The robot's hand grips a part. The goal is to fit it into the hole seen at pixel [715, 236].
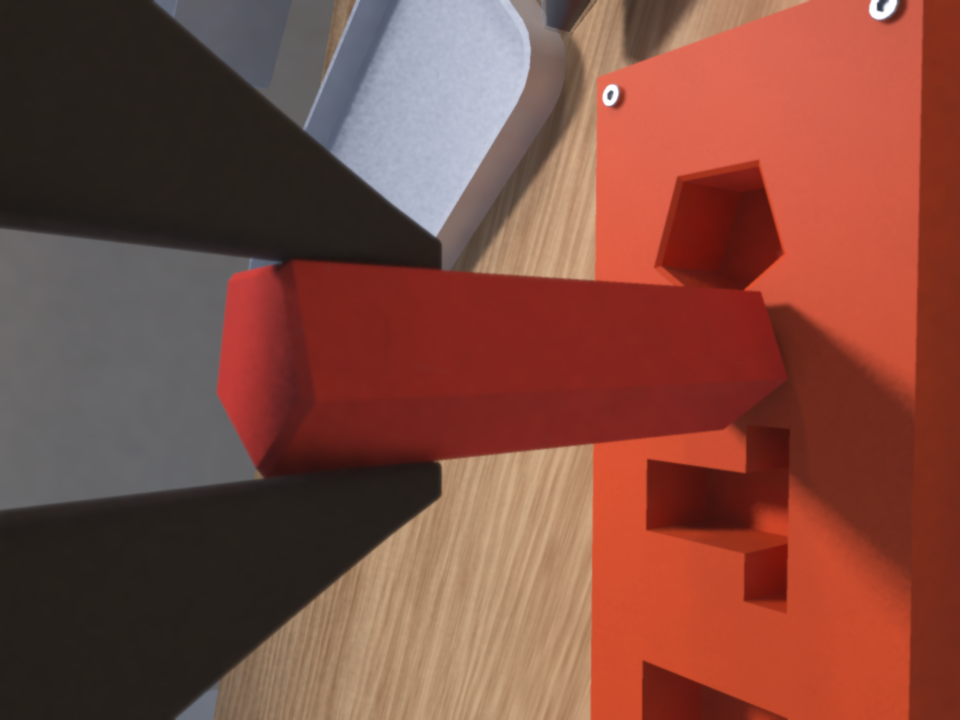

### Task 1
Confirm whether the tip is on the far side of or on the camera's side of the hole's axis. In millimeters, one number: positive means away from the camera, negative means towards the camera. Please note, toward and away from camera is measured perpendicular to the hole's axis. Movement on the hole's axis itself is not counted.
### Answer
-7.6

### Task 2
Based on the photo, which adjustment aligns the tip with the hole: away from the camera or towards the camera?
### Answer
Away

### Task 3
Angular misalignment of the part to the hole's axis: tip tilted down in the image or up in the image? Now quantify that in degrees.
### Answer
0°

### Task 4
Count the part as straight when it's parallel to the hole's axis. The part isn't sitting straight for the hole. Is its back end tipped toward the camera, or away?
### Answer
Toward

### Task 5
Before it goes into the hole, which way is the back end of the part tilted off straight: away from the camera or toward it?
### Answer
The back end is tilted 2° toward the camera.

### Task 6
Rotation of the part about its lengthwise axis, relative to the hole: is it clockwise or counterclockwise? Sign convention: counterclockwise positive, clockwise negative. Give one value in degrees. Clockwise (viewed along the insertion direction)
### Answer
+1

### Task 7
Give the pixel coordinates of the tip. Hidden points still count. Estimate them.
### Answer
(726, 355)

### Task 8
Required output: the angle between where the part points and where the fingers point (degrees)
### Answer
14°

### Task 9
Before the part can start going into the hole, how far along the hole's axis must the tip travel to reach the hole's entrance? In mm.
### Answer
3.1 mm

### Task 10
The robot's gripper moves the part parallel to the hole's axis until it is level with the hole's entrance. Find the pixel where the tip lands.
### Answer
(736, 355)

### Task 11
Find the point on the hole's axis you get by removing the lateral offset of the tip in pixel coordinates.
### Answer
(704, 234)

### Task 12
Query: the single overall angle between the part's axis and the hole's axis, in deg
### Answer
2°
